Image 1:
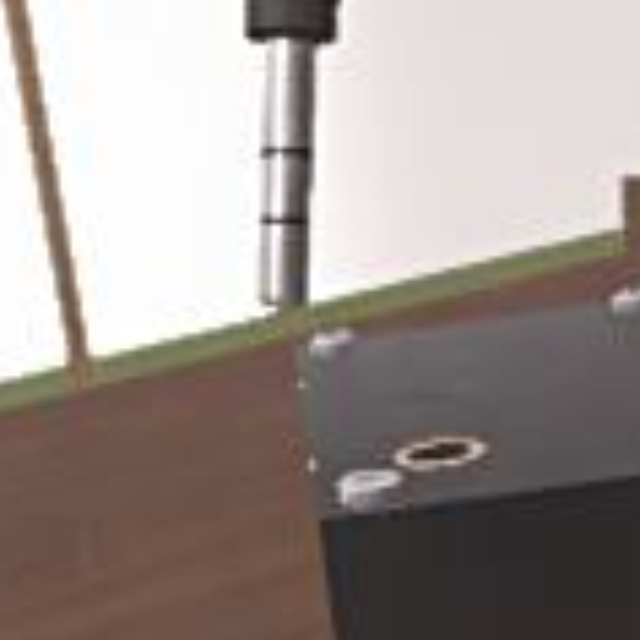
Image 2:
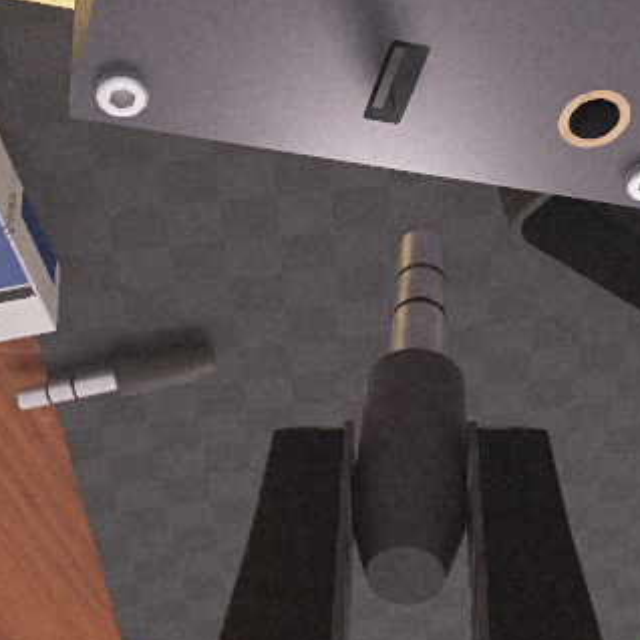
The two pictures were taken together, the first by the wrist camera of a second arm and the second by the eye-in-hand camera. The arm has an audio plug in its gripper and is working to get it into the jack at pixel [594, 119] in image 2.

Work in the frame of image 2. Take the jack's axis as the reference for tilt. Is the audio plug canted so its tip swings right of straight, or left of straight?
Right
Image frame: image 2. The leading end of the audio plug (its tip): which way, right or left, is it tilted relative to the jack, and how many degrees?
Right, 6°
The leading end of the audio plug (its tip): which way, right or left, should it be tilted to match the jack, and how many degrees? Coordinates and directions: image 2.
Left, 6°
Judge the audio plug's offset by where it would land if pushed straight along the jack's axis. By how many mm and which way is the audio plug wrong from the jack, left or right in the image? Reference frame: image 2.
26 mm left
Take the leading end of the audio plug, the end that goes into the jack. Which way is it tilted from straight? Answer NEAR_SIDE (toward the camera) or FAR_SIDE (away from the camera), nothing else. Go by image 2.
FAR_SIDE
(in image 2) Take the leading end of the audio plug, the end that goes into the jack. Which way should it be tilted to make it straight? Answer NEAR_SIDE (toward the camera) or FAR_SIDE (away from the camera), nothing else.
NEAR_SIDE
